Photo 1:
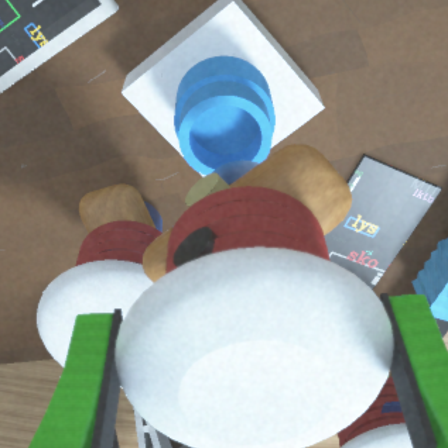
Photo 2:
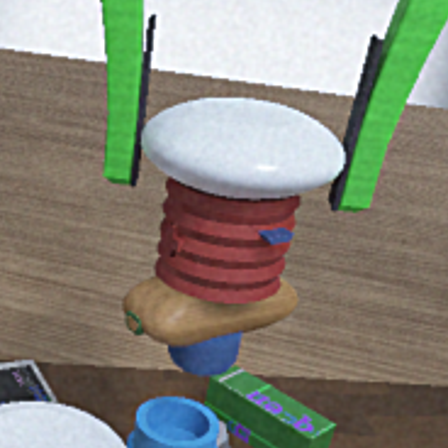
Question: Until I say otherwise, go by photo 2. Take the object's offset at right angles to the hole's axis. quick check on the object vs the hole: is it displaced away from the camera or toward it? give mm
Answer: toward the camera, 2.7 mm
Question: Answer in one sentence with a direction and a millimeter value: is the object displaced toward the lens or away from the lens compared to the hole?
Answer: It is displaced 2.7 mm toward the lens.
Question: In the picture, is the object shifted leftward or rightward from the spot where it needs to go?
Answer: It's shifted rightward.
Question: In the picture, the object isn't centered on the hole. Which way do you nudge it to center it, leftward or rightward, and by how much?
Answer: Leftward, 3.8 mm
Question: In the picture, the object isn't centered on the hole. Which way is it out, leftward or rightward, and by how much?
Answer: Rightward, 3.8 mm
